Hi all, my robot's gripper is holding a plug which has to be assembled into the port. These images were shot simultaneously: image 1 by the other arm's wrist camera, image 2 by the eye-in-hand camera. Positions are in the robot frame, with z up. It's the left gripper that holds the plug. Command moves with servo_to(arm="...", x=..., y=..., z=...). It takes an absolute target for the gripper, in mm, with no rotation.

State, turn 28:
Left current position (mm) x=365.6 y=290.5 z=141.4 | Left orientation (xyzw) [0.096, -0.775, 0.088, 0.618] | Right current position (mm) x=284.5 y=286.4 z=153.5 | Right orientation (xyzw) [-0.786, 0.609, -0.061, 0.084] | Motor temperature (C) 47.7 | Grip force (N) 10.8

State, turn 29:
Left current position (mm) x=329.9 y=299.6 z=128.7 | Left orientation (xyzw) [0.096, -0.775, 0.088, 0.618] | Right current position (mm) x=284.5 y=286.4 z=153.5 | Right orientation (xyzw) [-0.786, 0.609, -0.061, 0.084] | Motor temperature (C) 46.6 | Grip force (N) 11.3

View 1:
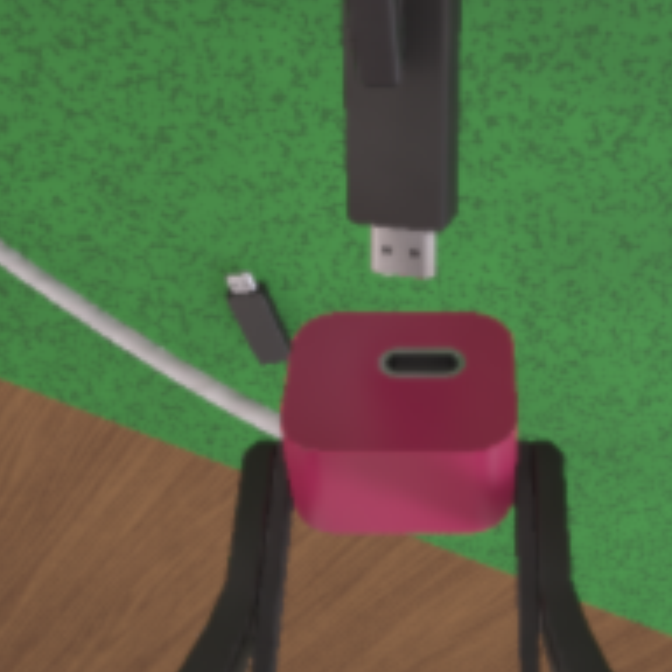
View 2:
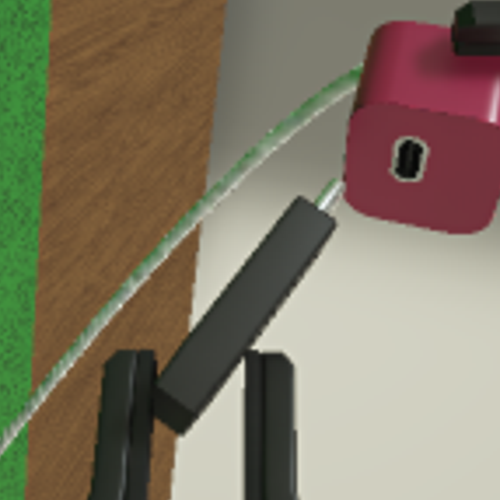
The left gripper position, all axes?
x=329.9 y=299.6 z=128.7
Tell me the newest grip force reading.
11.3 N
